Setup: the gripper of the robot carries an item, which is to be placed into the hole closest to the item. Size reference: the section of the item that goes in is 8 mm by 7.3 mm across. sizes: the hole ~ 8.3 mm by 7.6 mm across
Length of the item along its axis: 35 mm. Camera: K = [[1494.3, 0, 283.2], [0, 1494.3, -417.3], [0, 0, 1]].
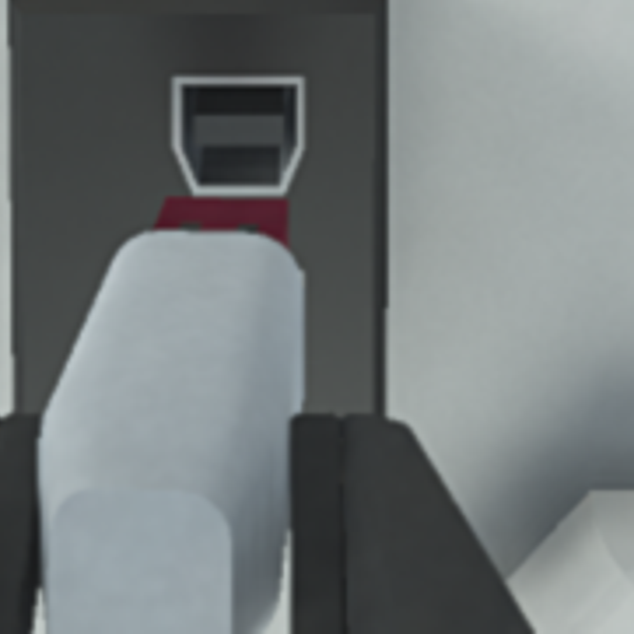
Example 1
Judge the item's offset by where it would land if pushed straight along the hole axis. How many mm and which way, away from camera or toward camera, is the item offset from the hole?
4 mm away from the camera.
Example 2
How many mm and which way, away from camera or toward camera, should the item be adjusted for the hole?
4 mm toward the camera.
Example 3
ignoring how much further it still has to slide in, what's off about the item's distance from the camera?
it's too far
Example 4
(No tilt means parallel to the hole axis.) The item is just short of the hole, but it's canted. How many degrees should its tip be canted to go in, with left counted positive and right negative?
+4°
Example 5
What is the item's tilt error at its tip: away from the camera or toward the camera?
The tip is off by 6° away from the camera.
